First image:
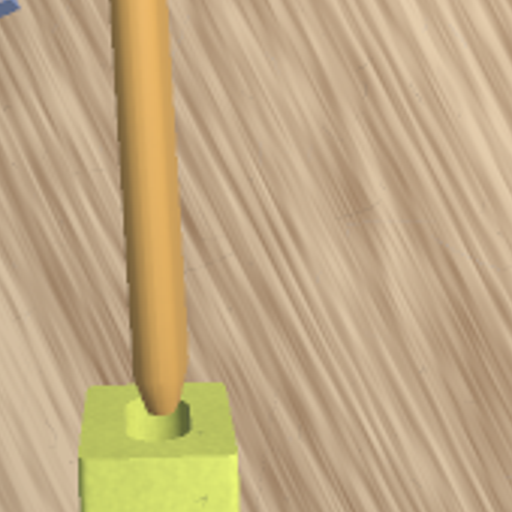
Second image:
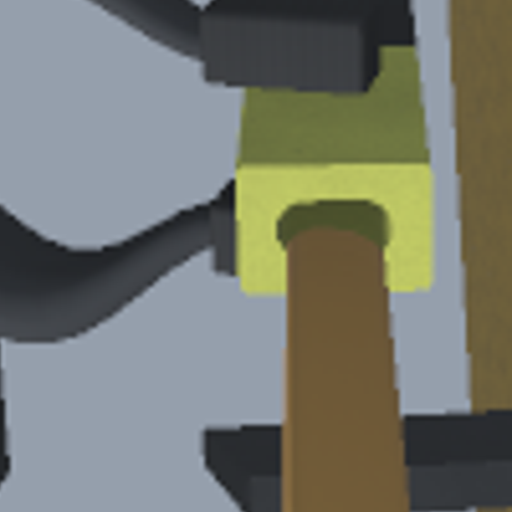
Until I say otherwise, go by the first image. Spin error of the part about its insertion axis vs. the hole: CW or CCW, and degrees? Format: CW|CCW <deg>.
CW 10.7
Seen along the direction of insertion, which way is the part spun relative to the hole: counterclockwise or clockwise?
It's spun clockwise.
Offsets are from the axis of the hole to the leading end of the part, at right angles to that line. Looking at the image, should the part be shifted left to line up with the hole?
Yes
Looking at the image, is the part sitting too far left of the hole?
No
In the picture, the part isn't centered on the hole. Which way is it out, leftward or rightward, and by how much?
Rightward, 0.8 mm
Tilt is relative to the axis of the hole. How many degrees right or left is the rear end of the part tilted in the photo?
2.0° left.
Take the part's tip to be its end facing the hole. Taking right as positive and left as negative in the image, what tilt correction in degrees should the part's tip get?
-2.0°
